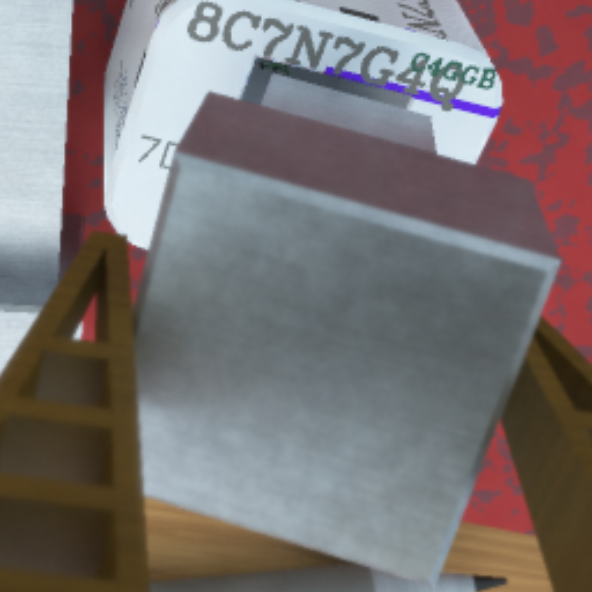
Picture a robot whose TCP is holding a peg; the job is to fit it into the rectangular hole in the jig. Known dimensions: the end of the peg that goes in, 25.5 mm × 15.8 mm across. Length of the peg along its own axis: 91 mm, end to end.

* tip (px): (336, 141)
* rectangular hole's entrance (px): (317, 122)
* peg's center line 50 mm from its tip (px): (324, 242)
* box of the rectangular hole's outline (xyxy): [223, 57, 412, 184]
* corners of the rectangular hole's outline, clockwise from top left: (256, 57), (412, 96), (373, 184), (223, 148)
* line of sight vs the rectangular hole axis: 30°
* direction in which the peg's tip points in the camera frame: [0.19, -0.31, 0.93]
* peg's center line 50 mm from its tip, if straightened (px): (395, 332)
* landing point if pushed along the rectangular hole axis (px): (328, 113)
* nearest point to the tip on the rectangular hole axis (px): (324, 150)

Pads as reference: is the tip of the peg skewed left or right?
right

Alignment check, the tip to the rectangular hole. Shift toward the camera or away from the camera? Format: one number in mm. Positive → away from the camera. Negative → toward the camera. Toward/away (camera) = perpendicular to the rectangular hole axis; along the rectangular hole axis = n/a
1.0

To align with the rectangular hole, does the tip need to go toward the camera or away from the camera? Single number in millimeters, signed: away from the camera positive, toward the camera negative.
1.0

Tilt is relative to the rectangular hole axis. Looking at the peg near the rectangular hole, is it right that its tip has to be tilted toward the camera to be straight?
Yes

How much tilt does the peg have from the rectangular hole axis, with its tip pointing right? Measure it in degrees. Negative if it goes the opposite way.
6

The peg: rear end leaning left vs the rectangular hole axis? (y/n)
yes

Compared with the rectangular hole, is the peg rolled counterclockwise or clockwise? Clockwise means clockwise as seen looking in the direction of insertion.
counterclockwise
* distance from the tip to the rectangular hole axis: 2.4 mm
